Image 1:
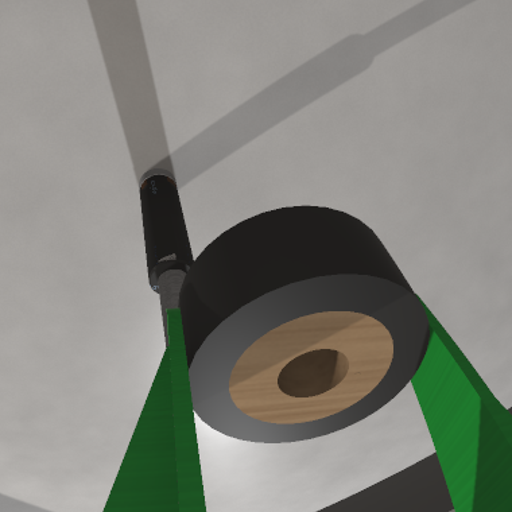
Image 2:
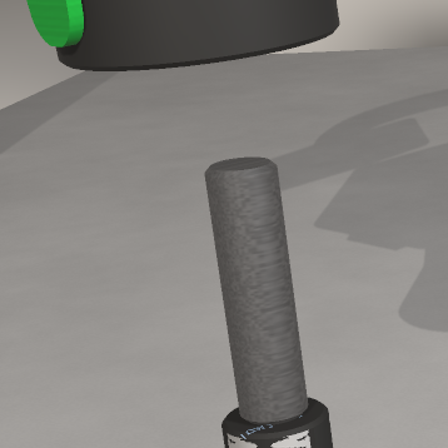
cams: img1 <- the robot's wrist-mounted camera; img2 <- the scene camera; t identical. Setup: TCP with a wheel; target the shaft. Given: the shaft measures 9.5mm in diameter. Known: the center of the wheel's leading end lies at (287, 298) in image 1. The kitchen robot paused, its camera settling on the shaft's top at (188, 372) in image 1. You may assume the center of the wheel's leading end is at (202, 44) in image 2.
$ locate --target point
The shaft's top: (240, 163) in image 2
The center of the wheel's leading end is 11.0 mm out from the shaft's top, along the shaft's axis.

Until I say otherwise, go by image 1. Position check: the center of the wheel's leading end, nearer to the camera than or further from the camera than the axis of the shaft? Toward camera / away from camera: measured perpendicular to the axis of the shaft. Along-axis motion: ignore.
Nearer
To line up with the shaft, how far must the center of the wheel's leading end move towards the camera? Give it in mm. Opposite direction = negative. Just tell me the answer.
-27.8
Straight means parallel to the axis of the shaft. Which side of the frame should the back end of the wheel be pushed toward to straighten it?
Right
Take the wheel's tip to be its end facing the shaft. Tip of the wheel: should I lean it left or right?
Left.
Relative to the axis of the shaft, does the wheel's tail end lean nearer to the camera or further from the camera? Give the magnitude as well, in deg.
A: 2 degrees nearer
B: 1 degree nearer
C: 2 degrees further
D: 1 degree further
A
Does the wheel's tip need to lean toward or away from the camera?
It needs to lean toward the camera.
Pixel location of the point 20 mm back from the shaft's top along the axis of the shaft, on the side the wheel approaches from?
(199, 440)
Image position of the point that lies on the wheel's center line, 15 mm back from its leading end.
(307, 357)
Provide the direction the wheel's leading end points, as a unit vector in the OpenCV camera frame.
[-0.07, -0.67, 0.74]
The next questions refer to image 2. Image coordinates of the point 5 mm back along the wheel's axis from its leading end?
(196, 11)
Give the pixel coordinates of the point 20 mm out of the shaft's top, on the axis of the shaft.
(218, 10)
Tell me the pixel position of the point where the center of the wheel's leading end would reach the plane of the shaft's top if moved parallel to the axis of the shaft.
(213, 115)
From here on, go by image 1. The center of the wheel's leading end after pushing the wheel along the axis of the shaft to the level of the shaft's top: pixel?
(272, 263)
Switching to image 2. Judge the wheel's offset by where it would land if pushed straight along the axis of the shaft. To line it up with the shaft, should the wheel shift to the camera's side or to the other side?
the camera's side
